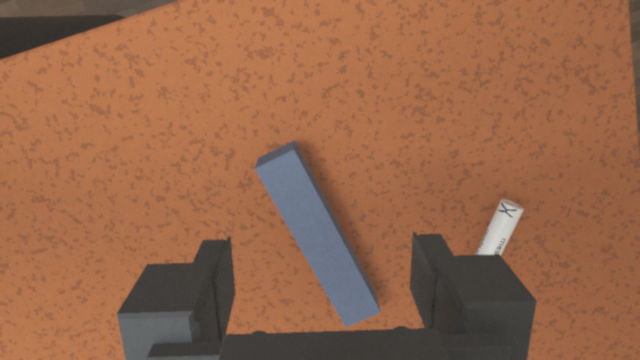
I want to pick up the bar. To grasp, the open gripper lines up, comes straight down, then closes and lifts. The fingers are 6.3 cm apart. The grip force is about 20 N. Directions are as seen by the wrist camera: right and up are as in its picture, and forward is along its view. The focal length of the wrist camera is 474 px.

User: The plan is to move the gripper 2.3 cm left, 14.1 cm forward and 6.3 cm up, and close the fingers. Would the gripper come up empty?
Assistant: Yes

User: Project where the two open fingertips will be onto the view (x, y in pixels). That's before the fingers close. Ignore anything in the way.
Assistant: [238, 129] and [334, 127]

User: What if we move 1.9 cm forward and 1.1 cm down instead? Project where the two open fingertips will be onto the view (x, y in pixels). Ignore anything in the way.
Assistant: [242, 286] and [401, 281]

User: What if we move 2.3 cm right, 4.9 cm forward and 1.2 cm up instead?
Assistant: [303, 219] and [441, 215]
